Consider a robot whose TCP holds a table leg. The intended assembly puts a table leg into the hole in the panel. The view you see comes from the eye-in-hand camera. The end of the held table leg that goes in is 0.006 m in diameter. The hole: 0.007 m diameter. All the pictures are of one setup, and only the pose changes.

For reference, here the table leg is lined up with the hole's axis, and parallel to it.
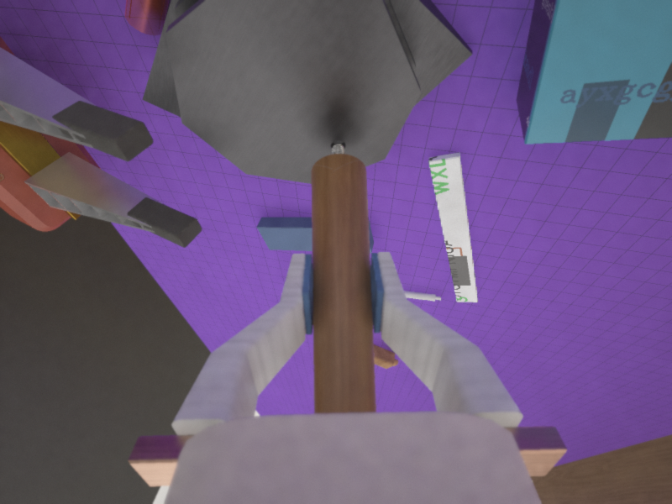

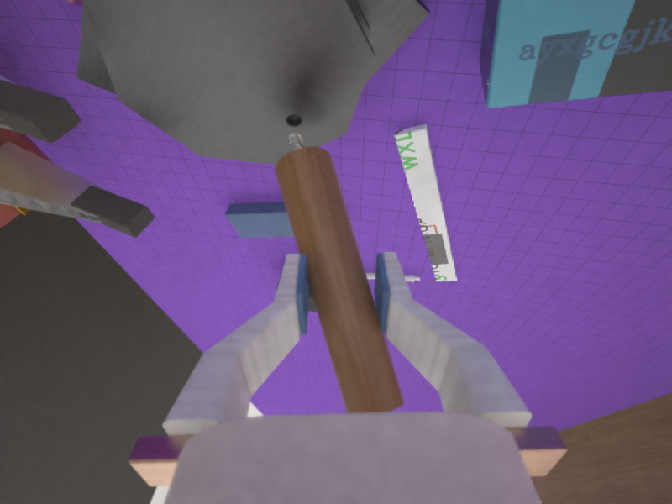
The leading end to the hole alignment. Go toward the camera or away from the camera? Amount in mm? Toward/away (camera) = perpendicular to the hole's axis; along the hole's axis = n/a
2 mm toward
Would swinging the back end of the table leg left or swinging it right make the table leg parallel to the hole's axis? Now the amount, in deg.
12.6 degrees left
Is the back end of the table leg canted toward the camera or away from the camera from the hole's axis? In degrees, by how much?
6.6 degrees away
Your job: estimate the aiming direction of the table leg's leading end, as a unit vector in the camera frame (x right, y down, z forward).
[-0.28, -0.91, 0.29]
